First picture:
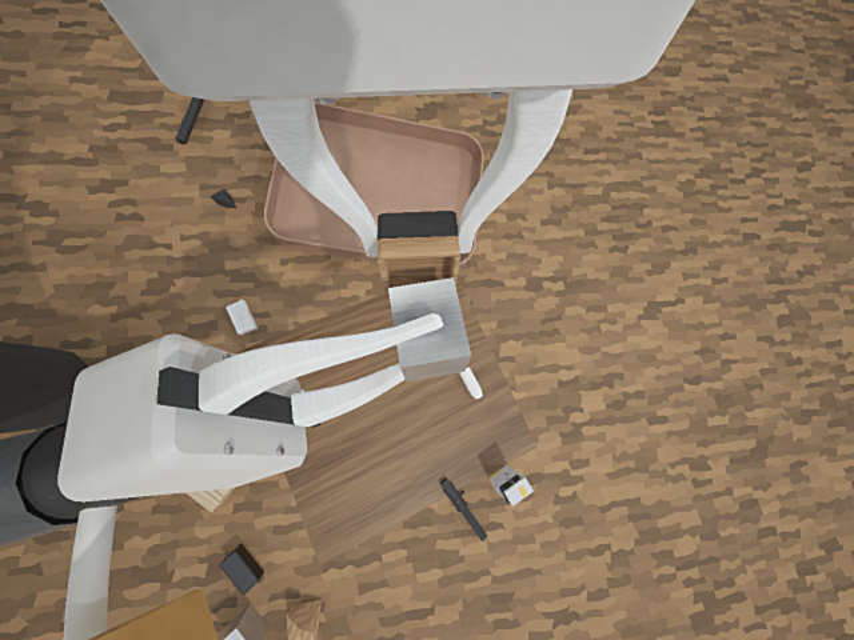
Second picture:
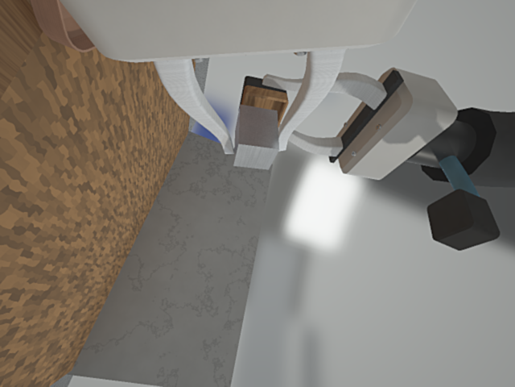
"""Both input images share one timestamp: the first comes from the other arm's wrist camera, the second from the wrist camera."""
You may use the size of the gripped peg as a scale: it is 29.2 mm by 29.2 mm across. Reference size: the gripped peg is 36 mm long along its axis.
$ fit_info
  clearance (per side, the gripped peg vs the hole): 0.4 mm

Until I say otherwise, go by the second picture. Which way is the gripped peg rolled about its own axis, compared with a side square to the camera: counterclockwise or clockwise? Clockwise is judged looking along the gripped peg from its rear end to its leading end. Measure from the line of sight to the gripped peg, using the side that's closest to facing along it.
clockwise
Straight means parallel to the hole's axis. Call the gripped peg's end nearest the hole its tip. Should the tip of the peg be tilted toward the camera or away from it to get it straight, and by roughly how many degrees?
Away from the camera, 6.9°
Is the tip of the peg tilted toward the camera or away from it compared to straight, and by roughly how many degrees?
Toward the camera, 6.9°
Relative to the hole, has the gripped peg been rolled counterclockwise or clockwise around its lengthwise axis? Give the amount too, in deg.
0.9 degrees counterclockwise
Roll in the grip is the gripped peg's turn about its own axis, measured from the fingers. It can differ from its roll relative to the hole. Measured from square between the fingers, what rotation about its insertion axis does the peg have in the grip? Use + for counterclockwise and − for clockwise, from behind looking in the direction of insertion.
-14.3°
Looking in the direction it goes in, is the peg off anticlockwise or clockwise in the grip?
clockwise
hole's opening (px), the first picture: (419, 276)
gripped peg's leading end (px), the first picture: (422, 297)
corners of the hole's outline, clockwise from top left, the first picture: (384, 260), (453, 257), (449, 289), (391, 291)
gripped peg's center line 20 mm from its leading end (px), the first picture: (429, 336)
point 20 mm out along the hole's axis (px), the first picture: (421, 315)
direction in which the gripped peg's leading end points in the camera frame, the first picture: [-0.17, -0.92, 0.36]
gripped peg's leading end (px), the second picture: (254, 120)
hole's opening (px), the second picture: (262, 115)
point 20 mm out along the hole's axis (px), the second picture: (263, 132)
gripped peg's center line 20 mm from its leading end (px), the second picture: (255, 140)
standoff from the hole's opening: 8 mm
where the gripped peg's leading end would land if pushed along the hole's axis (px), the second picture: (254, 114)
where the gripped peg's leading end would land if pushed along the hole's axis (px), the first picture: (421, 282)
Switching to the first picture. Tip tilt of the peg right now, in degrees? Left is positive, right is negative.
+7.3°
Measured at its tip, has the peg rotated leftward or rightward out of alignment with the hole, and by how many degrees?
Leftward, 7.3°
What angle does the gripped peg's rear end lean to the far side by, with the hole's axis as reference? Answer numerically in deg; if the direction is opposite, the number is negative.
+0.3
